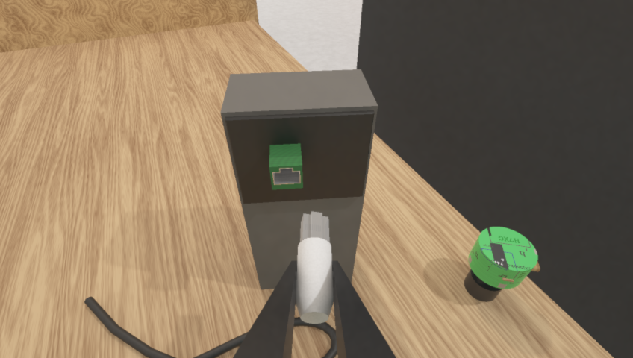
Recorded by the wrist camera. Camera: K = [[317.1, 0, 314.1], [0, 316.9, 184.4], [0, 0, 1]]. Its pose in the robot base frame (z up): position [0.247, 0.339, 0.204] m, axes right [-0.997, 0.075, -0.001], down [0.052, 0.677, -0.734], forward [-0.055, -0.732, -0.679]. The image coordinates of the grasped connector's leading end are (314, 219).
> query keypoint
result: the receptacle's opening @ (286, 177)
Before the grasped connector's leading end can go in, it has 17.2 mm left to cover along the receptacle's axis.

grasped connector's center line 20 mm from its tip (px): (314, 256)
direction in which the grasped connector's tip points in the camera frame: [0.00, -0.69, 0.72]
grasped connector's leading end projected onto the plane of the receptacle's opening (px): (311, 193)
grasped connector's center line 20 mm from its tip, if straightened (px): (318, 255)

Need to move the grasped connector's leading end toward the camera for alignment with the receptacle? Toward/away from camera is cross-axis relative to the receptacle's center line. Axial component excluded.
yes

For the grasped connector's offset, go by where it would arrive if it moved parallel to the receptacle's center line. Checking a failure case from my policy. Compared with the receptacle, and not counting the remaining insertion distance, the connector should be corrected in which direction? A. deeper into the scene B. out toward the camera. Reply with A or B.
B

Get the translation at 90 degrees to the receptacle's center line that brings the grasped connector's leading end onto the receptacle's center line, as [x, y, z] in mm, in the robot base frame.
[11.7, 0.1, 11.3]

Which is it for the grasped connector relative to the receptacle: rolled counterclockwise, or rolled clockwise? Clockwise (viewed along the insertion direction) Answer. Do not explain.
clockwise

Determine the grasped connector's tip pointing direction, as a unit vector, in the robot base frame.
[-0.08, -1.00, 0.02]

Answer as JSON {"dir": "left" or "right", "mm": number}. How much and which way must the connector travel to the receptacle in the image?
{"dir": "left", "mm": 11}

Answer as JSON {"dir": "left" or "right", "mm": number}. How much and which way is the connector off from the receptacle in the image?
{"dir": "right", "mm": 11}

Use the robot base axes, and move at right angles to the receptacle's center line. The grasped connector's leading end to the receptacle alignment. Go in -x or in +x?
+x

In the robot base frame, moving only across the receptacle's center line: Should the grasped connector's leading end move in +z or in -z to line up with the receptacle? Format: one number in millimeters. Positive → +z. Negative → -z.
11

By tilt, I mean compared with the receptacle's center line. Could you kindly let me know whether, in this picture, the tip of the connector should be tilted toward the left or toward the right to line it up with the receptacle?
The tip should be tilted toward the left.

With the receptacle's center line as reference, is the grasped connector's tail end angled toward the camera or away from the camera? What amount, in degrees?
1° away
